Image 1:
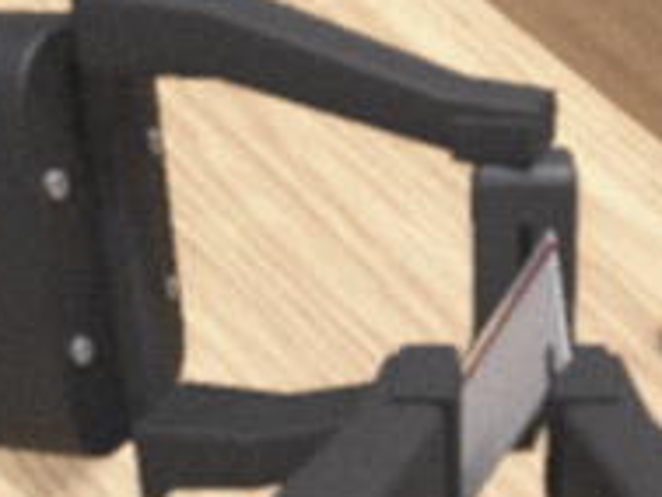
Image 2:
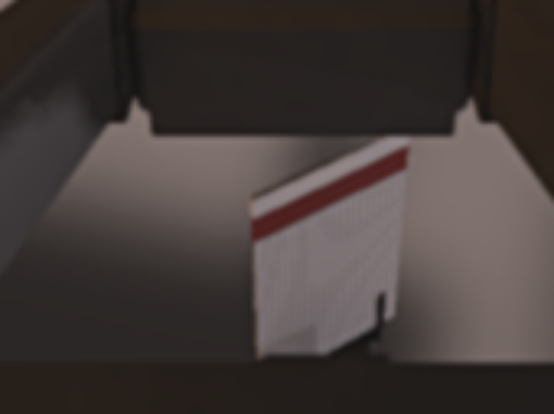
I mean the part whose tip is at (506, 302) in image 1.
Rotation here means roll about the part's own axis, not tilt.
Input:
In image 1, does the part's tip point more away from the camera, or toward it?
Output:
Away

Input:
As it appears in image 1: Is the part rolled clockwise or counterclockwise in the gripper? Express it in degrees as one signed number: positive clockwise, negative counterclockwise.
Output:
30.9

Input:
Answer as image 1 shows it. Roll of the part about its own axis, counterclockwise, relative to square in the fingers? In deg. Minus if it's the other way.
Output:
-30.9
